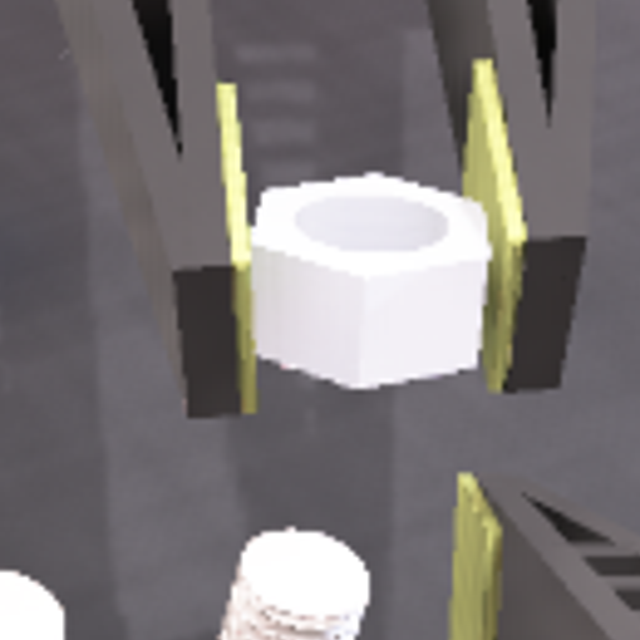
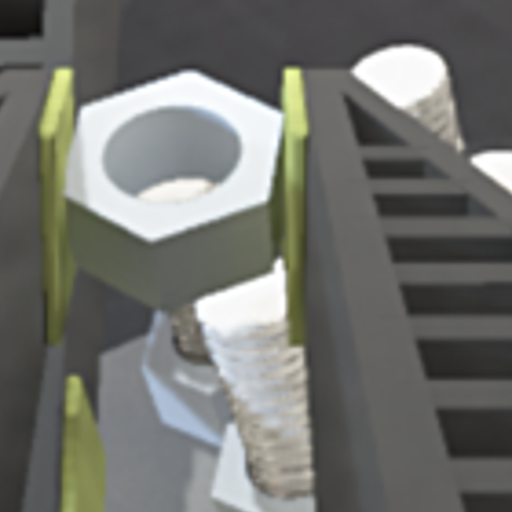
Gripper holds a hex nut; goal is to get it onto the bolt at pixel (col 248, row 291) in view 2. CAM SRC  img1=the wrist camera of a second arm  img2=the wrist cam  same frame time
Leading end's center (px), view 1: (364, 334)
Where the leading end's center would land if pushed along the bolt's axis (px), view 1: (319, 496)
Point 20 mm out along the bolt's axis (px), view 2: (190, 110)
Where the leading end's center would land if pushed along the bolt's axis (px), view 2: (229, 364)
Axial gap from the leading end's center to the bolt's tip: 15.0 mm
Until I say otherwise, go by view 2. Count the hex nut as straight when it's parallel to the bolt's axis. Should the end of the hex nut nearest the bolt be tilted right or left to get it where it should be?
right
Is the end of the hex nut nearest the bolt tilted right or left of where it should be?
left
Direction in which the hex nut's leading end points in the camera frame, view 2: [0.09, 0.69, 0.71]
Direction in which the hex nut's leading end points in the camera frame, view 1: [-0.01, 0.83, 0.56]
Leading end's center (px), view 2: (183, 229)
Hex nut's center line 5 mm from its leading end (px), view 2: (176, 184)
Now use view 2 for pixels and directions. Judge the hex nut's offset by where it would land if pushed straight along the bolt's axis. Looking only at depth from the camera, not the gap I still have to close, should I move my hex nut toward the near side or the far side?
Toward the far side.
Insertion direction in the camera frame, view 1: [-0.17, 0.74, 0.65]
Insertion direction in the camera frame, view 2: [0.24, 0.76, 0.60]
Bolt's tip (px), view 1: (306, 569)
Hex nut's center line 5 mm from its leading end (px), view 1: (368, 269)
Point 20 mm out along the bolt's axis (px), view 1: (369, 344)
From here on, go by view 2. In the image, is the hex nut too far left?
Yes
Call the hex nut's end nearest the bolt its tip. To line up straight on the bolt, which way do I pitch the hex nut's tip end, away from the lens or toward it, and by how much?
Toward the lens, 9°
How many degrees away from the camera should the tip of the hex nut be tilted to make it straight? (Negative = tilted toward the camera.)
-9°
